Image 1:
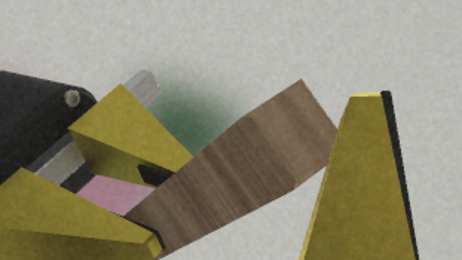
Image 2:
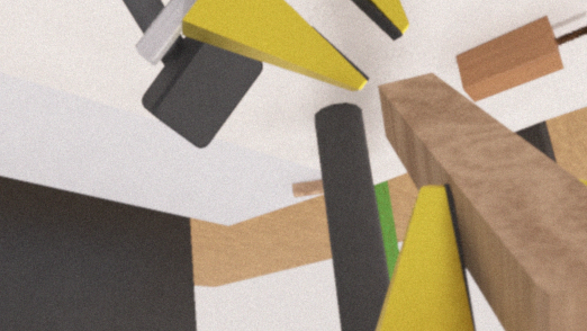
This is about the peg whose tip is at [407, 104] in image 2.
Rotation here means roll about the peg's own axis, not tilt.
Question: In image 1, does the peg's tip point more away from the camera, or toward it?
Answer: toward
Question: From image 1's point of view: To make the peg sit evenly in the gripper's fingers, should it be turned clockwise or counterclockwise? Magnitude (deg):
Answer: counterclockwise, 11°
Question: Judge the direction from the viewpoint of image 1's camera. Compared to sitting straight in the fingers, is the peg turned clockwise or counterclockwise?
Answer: clockwise
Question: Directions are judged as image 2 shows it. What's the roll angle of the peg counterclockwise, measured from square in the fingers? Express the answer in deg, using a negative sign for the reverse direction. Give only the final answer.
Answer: 11
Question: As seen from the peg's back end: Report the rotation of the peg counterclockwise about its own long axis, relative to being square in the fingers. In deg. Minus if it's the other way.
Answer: 11
